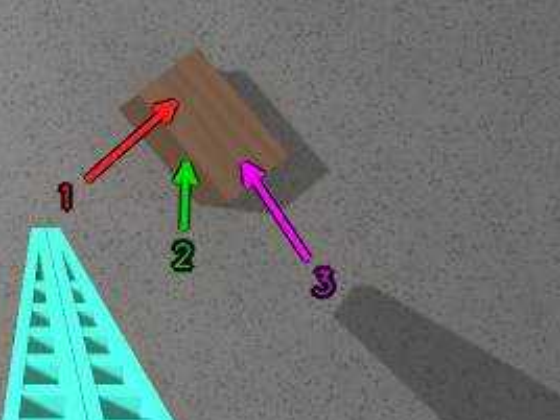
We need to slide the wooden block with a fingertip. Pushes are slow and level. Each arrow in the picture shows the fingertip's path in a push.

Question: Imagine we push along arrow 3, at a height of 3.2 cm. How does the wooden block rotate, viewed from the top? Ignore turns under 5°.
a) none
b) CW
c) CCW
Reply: a
